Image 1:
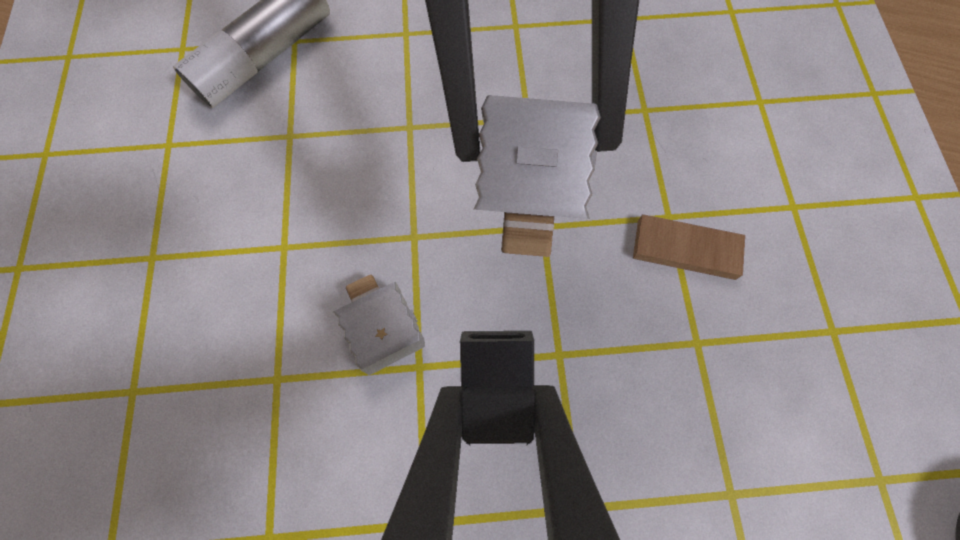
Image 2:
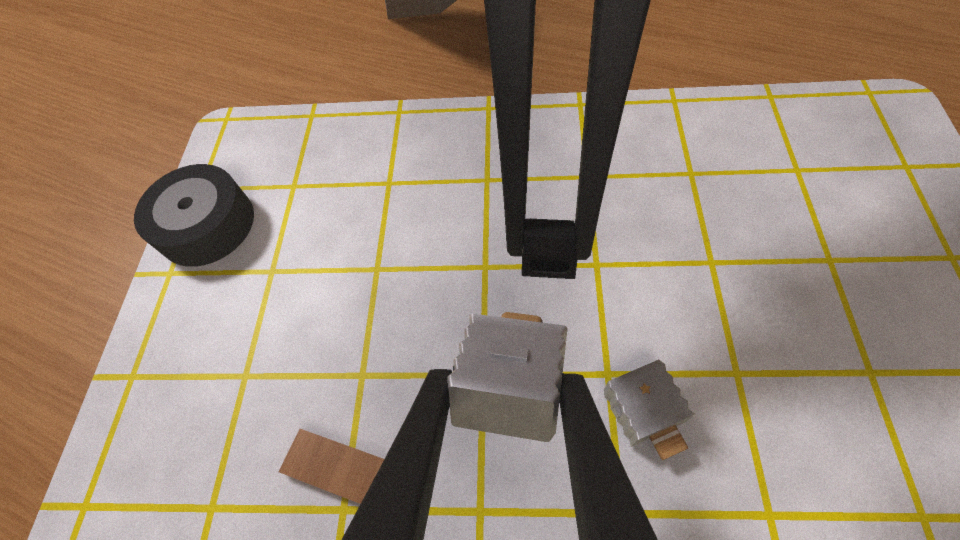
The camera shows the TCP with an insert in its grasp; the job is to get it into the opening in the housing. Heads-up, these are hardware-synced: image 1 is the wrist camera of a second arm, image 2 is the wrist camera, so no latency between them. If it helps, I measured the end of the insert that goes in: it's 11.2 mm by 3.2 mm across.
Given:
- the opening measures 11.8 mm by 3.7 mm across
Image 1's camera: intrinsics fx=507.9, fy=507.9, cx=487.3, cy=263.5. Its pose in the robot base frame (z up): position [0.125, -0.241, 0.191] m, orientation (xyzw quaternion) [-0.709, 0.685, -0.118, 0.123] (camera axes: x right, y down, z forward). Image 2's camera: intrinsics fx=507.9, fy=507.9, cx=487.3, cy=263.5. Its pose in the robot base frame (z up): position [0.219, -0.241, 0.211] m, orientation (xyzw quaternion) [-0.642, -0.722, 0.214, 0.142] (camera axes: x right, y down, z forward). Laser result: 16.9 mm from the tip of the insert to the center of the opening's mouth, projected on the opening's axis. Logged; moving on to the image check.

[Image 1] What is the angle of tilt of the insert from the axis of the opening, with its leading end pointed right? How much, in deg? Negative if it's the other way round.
-6
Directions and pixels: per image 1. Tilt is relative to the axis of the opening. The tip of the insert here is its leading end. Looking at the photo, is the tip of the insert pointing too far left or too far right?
It's pointing too far left.
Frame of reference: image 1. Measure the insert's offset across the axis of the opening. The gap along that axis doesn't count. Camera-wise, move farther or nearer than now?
Nearer
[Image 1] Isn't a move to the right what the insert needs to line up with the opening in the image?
No
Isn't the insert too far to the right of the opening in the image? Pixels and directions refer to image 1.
Yes
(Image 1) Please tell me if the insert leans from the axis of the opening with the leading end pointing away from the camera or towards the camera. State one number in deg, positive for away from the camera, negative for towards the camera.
-3
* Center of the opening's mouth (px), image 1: (496, 335)
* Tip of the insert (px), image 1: (525, 254)
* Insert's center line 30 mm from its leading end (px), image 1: (538, 117)
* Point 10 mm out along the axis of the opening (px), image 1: (496, 290)
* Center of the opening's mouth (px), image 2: (549, 266)
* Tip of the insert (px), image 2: (522, 318)
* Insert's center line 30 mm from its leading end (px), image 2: (502, 405)
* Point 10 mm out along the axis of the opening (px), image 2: (548, 286)
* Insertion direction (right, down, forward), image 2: [0.11, -0.53, 0.84]
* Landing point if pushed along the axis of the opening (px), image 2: (525, 282)
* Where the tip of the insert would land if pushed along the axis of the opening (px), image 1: (526, 327)
